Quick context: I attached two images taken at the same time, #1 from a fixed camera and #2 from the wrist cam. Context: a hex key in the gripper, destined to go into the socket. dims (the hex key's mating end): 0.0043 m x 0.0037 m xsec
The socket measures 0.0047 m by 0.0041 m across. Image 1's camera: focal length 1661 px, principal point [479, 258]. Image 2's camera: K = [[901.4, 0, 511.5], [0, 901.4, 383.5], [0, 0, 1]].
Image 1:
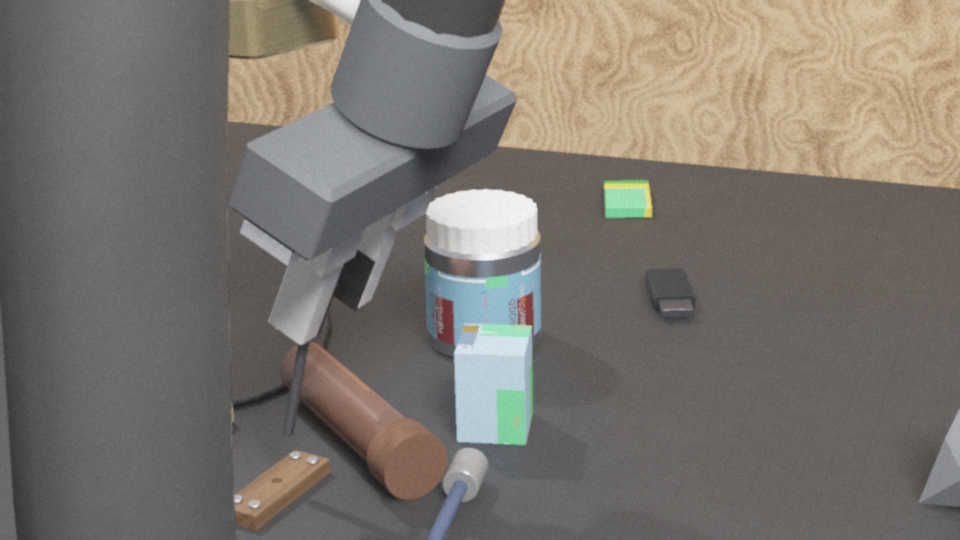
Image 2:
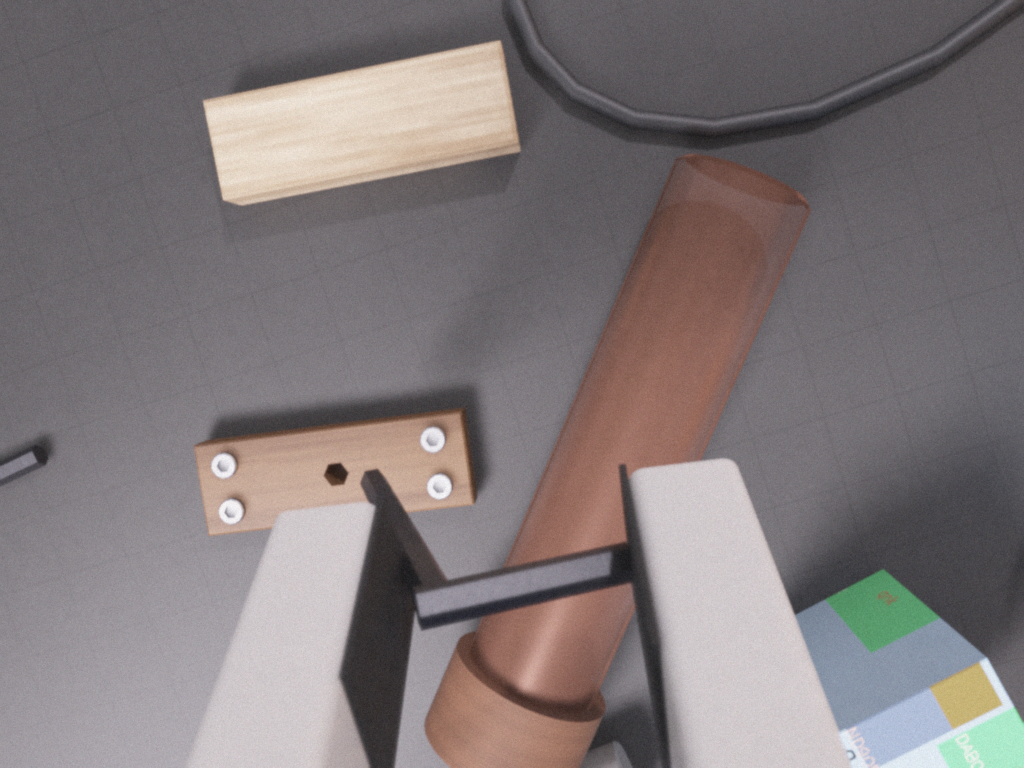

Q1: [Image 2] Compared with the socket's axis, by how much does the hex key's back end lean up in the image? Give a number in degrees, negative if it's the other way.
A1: -1
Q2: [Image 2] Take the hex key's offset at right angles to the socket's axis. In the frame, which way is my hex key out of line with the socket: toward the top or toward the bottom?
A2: top
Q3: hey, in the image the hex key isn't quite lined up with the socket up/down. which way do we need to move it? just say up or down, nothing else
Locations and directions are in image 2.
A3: down
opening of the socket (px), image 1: [276, 480]
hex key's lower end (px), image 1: [287, 434]
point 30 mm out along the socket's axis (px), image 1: [271, 412]
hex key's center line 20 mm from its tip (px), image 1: [296, 385]
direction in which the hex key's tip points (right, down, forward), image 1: [-0.18, 0.97, 0.14]
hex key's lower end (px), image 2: [372, 480]
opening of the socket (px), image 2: [336, 474]
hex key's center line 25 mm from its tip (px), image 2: [393, 519]
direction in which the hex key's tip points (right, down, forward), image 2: [-0.26, -0.11, 0.96]
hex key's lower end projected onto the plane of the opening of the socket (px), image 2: [391, 463]
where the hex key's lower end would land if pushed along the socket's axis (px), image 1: [290, 468]
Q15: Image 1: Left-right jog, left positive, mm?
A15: 5.7 mm
